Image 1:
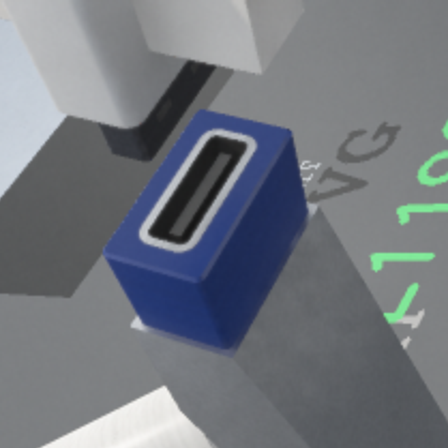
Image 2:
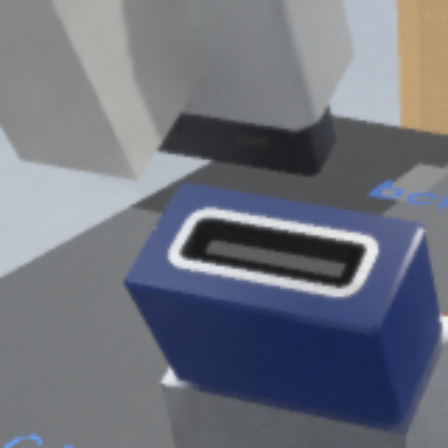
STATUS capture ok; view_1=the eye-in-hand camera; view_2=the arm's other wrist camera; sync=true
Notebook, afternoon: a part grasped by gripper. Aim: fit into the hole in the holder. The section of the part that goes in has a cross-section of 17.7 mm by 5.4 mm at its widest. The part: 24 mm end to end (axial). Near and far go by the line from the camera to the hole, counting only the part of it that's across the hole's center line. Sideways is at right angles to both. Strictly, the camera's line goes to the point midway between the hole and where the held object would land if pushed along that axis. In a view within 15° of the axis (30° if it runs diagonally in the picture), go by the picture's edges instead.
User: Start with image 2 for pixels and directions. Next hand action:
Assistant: It's lined up and straight, so push it straight in.
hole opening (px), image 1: (199, 188)
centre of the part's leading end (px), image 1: (168, 104)
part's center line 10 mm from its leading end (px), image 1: (135, 14)
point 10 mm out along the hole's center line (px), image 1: (173, 118)
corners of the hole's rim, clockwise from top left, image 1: (211, 134), (251, 143), (185, 247), (144, 235)
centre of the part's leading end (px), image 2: (233, 142)
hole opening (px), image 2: (272, 251)
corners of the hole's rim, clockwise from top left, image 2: (200, 215), (370, 245), (348, 290), (175, 258)
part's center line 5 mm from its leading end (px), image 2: (213, 86)
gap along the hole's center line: 12 mm
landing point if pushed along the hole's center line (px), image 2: (273, 251)
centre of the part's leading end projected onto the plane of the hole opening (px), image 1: (198, 187)
